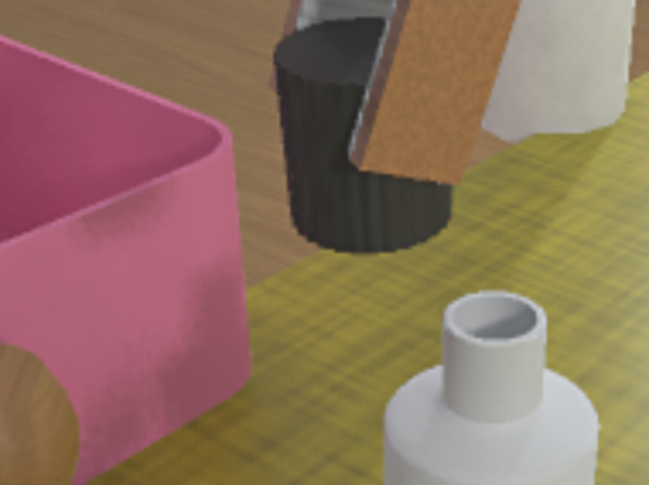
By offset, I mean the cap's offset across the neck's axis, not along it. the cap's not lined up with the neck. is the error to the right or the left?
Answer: to the left

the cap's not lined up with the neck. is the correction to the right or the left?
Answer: to the right

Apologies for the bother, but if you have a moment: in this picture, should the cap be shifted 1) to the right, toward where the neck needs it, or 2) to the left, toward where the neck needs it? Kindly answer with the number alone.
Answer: 1

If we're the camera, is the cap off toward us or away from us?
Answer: toward us

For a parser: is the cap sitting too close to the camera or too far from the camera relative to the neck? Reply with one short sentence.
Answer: It is too close to the camera.

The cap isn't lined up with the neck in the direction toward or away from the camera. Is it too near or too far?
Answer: Too near

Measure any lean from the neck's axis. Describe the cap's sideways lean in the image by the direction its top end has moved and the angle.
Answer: Left, 2°

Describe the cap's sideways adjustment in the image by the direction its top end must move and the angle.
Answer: Right, 2°
